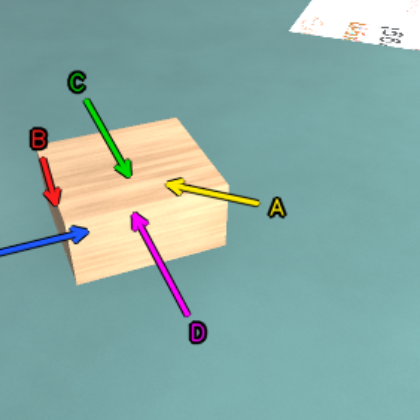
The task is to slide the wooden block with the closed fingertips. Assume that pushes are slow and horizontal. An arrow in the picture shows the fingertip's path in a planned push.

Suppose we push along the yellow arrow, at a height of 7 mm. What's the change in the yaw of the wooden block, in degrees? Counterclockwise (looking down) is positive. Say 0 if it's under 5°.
23
